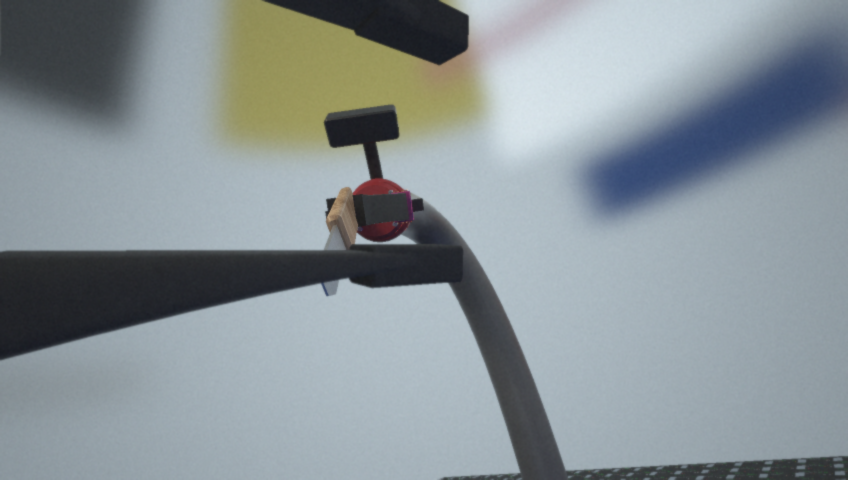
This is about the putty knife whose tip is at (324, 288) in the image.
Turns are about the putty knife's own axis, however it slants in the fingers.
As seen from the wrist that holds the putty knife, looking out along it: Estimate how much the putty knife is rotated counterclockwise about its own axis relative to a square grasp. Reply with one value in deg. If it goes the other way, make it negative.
-8
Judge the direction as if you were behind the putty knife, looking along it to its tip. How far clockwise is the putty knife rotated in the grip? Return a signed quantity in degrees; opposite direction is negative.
8
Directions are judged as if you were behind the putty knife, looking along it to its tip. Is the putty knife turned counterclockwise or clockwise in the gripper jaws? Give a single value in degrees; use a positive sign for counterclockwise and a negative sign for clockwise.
-8
